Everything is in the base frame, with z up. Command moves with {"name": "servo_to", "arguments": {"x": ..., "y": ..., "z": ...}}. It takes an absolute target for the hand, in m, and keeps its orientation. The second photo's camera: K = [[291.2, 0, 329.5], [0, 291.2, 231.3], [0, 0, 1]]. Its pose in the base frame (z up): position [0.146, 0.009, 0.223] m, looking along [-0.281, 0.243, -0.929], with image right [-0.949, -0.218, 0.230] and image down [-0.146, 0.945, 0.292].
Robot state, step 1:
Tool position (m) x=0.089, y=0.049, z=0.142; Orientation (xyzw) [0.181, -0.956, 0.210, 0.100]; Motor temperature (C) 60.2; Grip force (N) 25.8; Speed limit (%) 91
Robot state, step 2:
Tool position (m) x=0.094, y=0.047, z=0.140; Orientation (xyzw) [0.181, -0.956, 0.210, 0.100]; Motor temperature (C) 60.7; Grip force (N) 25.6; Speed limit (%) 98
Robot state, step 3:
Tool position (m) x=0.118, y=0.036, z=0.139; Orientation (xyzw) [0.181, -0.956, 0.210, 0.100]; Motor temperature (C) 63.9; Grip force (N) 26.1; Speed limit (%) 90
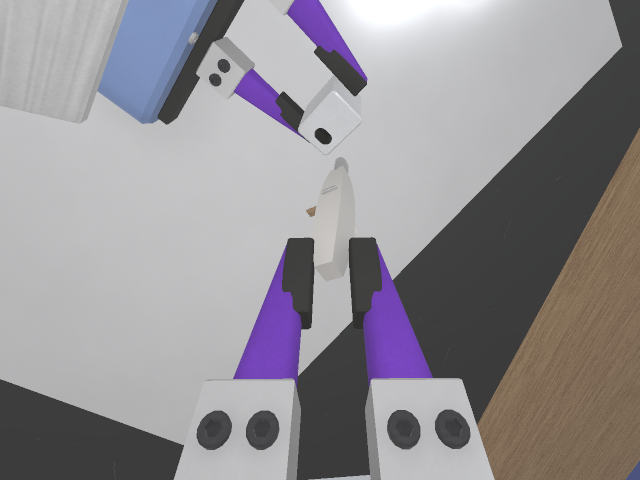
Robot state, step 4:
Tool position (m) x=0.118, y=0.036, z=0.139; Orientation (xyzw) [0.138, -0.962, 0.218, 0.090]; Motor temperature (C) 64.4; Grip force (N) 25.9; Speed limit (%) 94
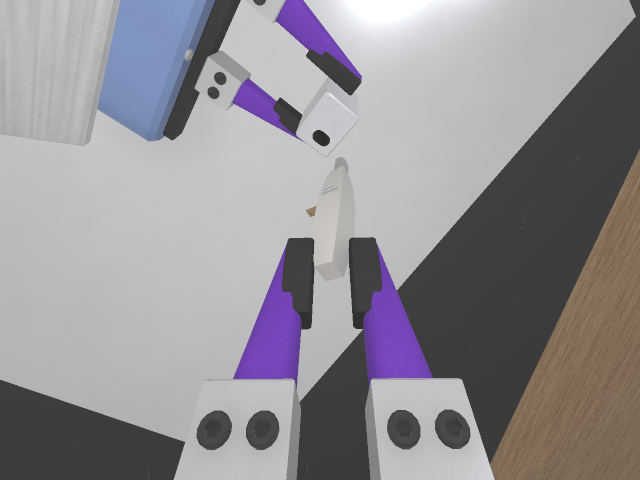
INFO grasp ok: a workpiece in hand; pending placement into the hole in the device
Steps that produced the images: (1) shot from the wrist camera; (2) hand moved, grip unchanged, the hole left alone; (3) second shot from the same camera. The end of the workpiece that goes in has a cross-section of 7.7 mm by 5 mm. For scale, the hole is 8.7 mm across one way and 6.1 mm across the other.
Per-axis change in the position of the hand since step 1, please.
x=0.029, y=-0.013, z=-0.003
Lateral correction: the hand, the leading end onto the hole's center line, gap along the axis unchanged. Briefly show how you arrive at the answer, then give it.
Now at x=0.118, y=0.036, z=0.139
Move by x=0.012, y=-0.006, z=0.001
x: 0.118 + 0.012 = 0.130
y: 0.036 - 0.006 = 0.030
z: 0.139 + 0.001 = 0.140
=> {"name": "servo_to", "arguments": {"x": 0.130, "y": 0.030, "z": 0.140}}
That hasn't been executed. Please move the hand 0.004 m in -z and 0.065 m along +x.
{"name": "servo_to", "arguments": {"x": 0.183, "y": 0.036, "z": 0.135}}
